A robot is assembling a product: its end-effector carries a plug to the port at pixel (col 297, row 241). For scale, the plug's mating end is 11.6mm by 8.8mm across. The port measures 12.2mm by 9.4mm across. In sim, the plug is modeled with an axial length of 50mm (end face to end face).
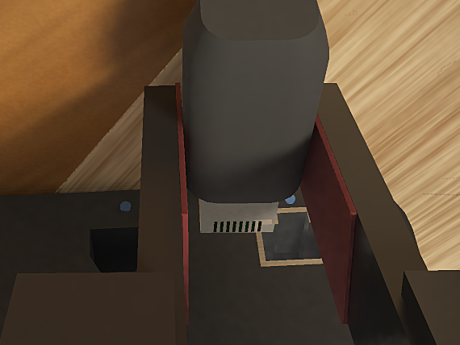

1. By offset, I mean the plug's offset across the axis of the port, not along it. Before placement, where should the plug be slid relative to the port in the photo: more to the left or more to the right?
It should be slid more to the right.
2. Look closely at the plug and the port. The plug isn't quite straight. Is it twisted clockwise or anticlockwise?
clockwise
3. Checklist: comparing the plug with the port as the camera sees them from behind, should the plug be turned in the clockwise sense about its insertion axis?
No
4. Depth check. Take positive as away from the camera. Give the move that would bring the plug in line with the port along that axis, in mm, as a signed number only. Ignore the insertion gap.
+5
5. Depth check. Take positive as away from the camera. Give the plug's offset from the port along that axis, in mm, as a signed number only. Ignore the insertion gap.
-5
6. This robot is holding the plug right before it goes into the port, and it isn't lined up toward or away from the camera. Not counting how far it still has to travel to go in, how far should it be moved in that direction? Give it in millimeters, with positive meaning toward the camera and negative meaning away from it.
-5 mm
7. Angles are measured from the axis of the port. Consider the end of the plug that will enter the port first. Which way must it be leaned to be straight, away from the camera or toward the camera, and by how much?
Toward the camera, 2°
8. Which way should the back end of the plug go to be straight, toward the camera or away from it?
Away from the camera, by 2°.
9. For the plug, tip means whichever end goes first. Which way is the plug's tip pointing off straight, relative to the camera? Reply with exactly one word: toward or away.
away
